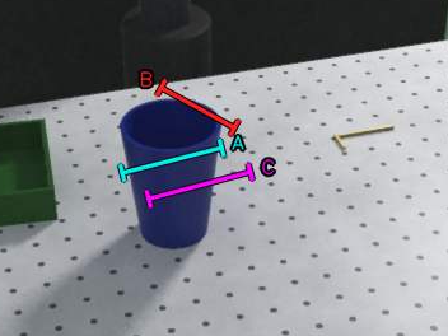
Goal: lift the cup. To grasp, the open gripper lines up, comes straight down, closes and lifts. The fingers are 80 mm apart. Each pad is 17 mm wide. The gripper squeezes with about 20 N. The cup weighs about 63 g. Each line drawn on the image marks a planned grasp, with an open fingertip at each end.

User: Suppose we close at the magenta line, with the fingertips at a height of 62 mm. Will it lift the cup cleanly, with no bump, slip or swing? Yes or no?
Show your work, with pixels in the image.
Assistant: Open fingertips: [148, 198] and [250, 172]
Way in: clear.
The fingers overlap it by 32 mm from their tips.
They meet a corner or a slope.
That's too steep for friction to hold.
Answer: No
